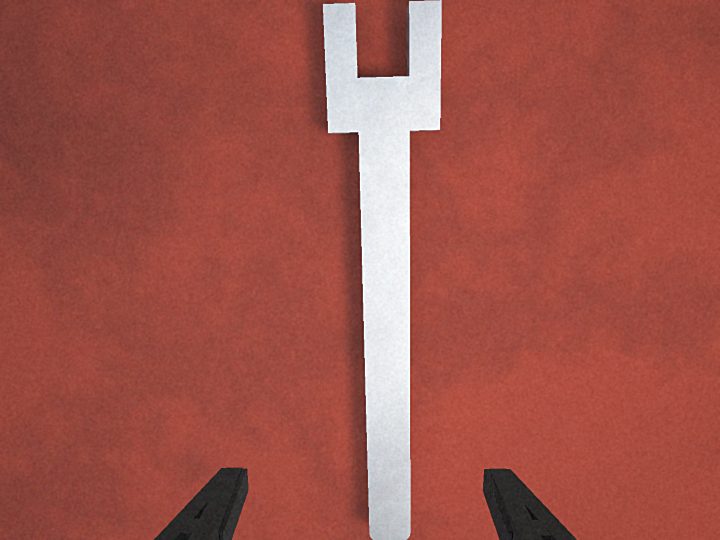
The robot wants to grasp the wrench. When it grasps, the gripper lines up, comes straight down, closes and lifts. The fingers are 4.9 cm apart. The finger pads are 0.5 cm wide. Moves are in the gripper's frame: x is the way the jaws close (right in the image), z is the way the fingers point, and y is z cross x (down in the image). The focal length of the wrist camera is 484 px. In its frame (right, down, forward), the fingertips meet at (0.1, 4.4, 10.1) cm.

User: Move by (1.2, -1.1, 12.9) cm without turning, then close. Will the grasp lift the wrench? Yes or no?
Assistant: No

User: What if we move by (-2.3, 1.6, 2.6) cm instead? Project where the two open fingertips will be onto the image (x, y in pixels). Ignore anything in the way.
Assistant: (189, 464) and (371, 465)

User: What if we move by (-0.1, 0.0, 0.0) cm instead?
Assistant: (242, 478) and (477, 479)

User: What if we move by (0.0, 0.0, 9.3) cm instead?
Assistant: (303, 323) and (427, 323)

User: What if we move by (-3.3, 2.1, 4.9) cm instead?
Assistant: (185, 433) and (339, 433)
